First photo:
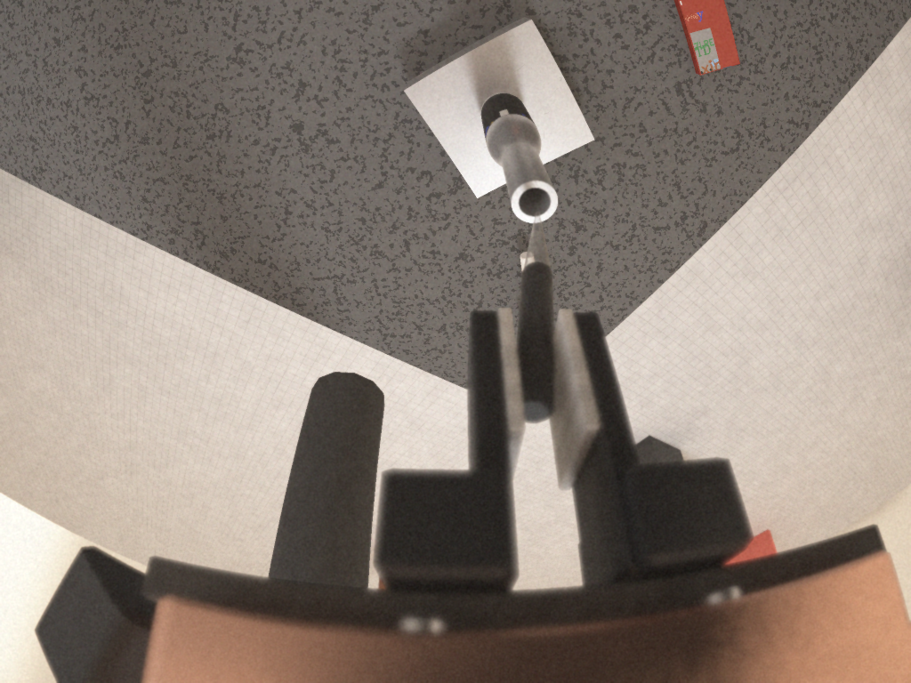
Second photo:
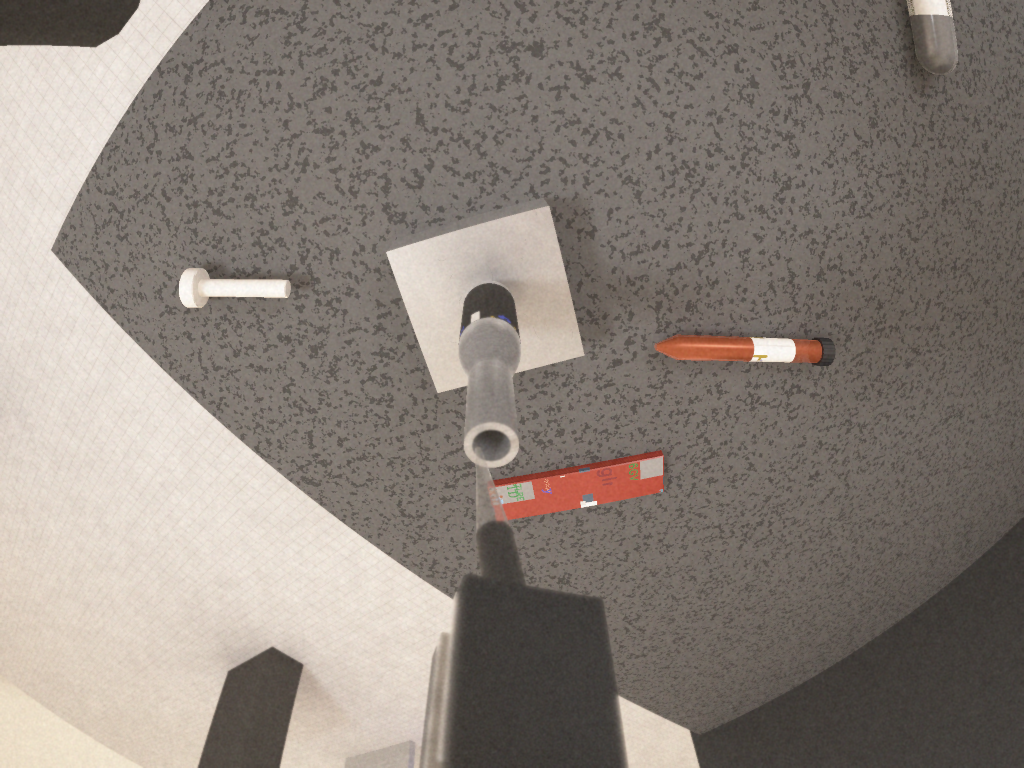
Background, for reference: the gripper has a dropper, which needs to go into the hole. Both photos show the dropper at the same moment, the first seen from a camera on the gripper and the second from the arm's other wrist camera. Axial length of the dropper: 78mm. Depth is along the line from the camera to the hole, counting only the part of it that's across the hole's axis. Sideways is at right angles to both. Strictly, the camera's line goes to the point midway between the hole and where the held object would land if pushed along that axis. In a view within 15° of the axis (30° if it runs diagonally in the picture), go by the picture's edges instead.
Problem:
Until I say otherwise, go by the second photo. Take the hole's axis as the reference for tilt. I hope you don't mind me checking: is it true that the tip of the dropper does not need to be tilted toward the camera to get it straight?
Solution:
No
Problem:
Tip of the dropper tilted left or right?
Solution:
Left
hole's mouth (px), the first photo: [534, 202]
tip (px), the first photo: [537, 213]
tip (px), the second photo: [478, 448]
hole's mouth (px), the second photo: [491, 445]
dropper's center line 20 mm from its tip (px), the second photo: [486, 491]
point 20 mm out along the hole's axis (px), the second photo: [492, 497]
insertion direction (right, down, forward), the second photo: [-0.04, -0.47, 0.88]
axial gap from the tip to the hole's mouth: 1.2 mm
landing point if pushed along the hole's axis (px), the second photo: [478, 446]
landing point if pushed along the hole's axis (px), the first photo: [537, 211]
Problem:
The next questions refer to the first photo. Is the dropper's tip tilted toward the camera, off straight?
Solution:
No.
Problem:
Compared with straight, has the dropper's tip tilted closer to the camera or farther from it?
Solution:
Farther from the camera.
